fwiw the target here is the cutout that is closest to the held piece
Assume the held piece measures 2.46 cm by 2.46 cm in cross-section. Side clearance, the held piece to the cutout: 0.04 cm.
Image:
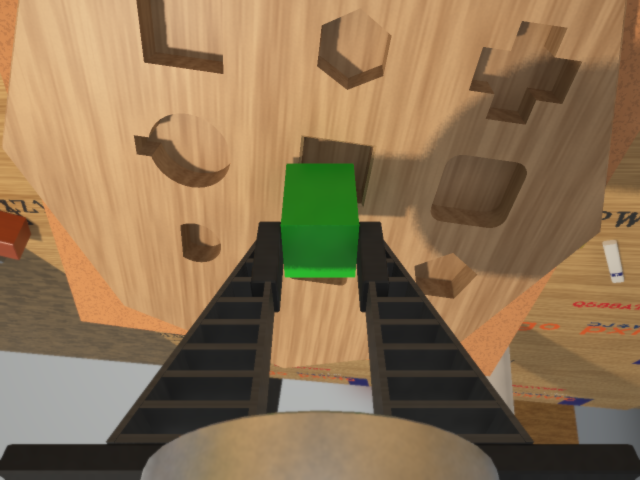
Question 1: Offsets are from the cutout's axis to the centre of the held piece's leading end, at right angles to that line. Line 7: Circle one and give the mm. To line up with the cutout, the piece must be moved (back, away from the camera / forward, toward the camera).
Forward, toward the camera, 7.0 mm
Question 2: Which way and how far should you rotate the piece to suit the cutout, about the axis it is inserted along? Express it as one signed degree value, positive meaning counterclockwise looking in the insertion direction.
-7°
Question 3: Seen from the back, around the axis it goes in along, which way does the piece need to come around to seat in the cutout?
Clockwise
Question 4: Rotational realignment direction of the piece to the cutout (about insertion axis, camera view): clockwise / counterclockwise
clockwise
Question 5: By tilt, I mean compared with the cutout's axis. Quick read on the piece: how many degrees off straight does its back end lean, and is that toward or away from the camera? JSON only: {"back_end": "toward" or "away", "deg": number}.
{"back_end": "away", "deg": 4}
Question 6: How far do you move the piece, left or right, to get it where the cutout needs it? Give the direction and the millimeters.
4.5 mm right
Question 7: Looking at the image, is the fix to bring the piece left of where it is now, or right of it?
The fix is to bring it right.
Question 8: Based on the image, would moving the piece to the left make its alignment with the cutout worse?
Yes
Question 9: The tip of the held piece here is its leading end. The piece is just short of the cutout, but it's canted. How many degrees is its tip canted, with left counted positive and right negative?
+5°
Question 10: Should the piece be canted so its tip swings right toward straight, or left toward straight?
Right
